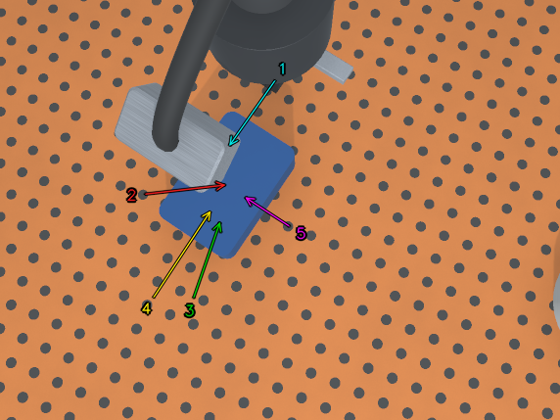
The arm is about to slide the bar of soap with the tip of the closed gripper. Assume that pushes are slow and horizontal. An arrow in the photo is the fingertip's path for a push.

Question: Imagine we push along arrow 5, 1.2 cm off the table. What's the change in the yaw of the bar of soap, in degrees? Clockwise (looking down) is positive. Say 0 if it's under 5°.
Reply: 0

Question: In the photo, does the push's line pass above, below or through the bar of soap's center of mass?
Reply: Through it

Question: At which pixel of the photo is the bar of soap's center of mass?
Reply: (229, 186)

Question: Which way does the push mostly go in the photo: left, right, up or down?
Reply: left
